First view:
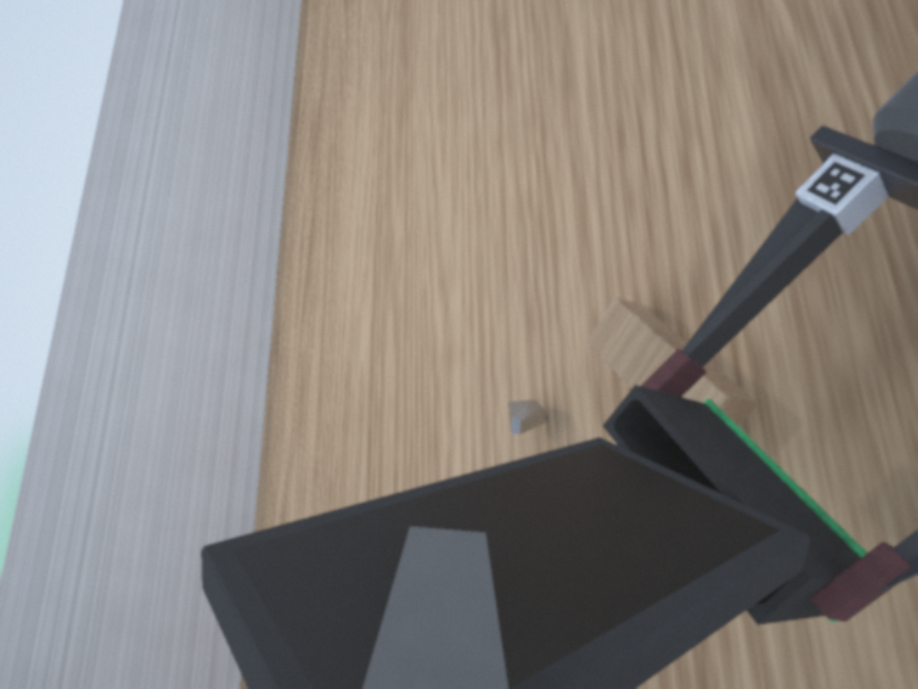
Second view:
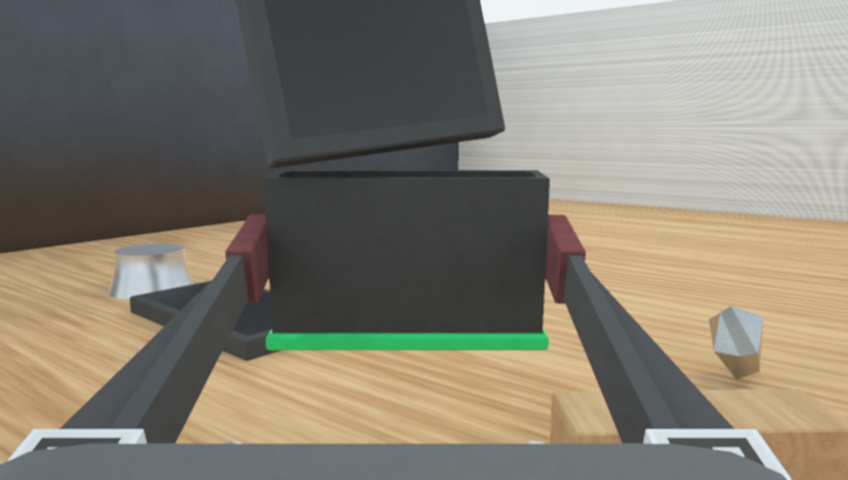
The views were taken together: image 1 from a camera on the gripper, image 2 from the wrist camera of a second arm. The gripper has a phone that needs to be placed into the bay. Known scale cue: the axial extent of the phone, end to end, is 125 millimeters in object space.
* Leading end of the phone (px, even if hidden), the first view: x=685, y=494
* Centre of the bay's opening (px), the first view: x=688, y=488
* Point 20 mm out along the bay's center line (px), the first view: x=648, y=484
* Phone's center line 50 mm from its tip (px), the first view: x=568, y=544
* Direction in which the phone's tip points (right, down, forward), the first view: [0.80, -0.09, 0.60]
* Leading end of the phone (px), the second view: x=393, y=149
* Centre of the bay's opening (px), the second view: x=407, y=173
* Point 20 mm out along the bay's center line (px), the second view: x=407, y=100
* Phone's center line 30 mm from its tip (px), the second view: x=372, y=42
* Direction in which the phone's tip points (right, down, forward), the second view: [0.19, 0.98, 0.01]
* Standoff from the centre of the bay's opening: 7.1 mm
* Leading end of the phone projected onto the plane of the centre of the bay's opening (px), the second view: x=393, y=174
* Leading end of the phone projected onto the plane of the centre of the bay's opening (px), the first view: x=699, y=496
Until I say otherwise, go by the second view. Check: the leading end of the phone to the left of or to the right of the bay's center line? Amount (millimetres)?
Left, 4.0 mm
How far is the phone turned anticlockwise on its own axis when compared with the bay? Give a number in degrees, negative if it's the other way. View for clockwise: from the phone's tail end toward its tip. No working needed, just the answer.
22.9
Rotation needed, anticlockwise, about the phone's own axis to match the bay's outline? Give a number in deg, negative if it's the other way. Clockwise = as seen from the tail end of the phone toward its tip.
-22.9
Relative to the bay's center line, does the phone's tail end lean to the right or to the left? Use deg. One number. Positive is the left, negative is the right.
10.6
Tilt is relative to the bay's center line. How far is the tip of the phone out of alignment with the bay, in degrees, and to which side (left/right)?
10.6 degrees, right
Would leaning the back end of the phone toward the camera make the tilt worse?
No
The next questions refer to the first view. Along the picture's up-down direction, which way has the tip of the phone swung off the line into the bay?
Upward
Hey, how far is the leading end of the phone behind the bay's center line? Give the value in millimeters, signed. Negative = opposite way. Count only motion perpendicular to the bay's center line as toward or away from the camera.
-3.7
